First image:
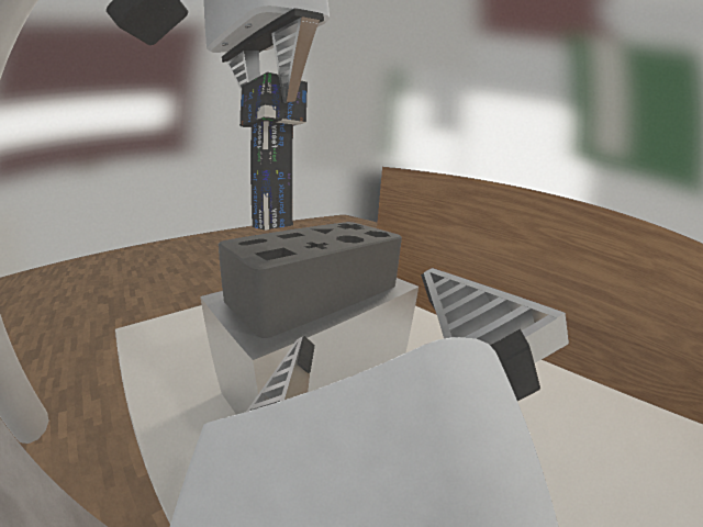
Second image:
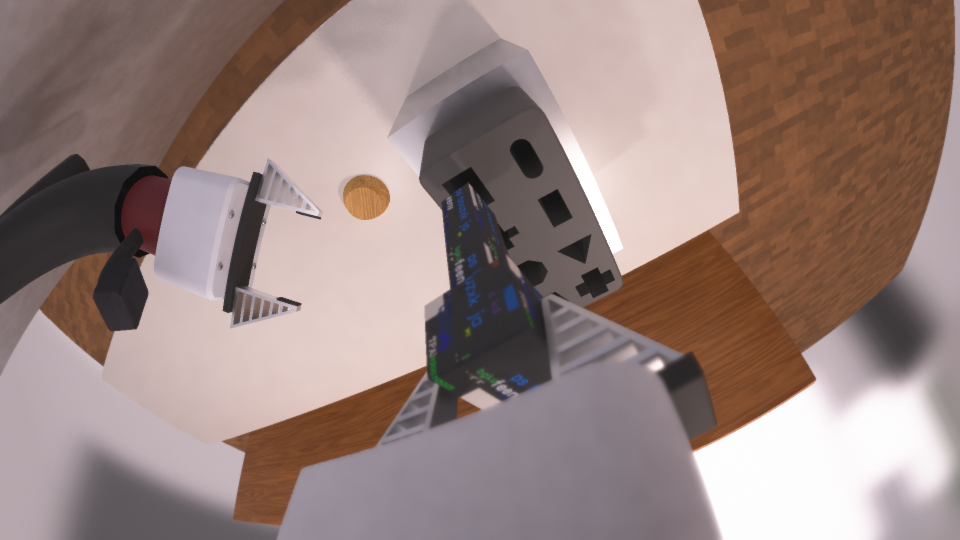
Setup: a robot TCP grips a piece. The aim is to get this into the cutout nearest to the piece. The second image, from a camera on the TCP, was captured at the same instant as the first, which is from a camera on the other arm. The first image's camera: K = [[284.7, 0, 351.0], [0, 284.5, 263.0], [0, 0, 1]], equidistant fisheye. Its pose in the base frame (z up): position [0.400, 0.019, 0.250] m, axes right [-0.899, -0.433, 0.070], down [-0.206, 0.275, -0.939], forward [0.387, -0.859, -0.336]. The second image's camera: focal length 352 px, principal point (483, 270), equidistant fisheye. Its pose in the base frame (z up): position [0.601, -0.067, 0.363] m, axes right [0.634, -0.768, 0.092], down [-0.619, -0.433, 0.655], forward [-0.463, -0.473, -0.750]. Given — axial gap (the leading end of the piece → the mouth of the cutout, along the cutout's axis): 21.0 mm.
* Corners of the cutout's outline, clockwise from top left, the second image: (441, 184), (470, 166), (495, 200), (467, 216)
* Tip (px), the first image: (272, 226)
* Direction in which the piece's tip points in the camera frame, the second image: [-0.15, -0.62, 0.77]
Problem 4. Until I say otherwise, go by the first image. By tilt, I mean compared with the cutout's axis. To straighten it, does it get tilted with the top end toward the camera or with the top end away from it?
Top toward
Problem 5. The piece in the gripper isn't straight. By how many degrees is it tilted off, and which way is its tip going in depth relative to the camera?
3°, tip toward the camera
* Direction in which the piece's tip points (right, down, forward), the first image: [-0.02, 0.95, 0.30]
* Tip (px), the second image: (468, 208)
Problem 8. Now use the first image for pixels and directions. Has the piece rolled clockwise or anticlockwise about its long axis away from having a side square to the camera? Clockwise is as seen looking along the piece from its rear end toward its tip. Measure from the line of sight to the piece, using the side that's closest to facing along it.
Anticlockwise
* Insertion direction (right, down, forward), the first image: [-0.07, 0.94, 0.34]
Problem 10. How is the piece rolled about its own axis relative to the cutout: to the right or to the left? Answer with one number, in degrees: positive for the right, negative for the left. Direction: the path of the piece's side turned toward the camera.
+3
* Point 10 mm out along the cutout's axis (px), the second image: (469, 201)
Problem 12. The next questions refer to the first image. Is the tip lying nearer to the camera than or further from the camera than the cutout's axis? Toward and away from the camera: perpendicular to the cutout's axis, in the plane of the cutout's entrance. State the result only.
Nearer
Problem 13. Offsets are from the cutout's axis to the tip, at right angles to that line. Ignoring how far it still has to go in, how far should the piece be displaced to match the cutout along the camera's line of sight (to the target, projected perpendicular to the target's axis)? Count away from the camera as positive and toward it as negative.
+1.3 mm
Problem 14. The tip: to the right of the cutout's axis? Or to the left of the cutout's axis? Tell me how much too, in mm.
Left, 2.2 mm
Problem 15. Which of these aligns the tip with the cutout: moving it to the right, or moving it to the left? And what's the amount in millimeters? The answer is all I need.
Right, 2.2 mm
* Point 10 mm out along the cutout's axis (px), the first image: (275, 240)
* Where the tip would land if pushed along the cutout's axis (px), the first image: (272, 254)
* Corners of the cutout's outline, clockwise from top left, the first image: (254, 253), (283, 247), (297, 254), (266, 260)
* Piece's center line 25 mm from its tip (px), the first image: (271, 191)
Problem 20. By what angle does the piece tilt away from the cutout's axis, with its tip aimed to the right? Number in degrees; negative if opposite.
+2
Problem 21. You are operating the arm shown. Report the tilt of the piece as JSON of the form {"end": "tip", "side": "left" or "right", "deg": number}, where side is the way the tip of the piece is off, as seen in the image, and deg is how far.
{"end": "tip", "side": "right", "deg": 2}
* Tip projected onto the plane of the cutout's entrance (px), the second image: (466, 189)
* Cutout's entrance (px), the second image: (468, 192)
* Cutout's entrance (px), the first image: (275, 253)
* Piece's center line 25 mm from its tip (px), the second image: (474, 233)
